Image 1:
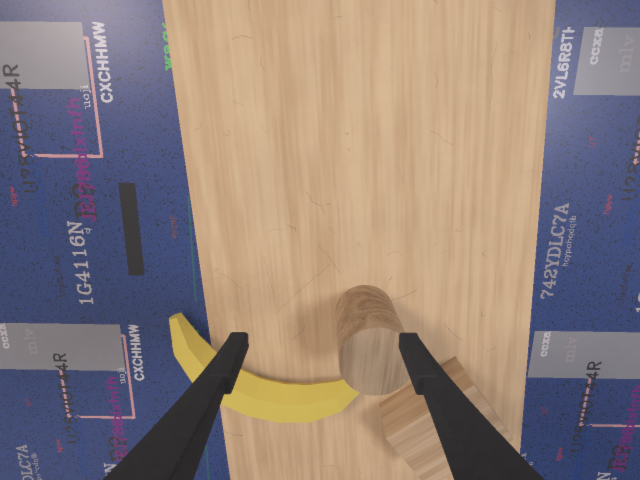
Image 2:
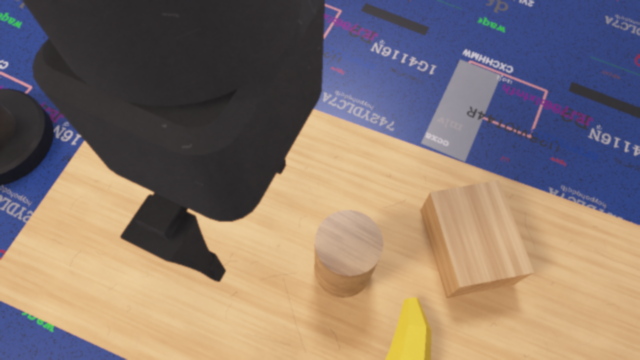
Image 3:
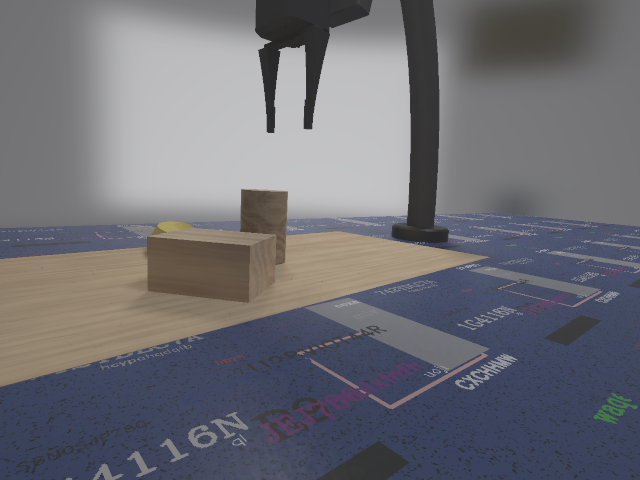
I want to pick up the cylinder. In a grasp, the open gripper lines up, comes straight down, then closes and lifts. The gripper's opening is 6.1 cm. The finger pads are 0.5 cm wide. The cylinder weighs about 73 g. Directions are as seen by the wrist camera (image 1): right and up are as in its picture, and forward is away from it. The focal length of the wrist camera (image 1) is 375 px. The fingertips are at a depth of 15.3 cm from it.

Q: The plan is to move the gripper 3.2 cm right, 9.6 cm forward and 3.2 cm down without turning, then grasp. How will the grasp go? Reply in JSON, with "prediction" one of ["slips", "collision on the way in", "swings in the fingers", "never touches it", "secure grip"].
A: {"prediction": "secure grip"}

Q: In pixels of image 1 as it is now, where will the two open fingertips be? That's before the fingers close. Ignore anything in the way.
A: (324, 349) and (416, 349)
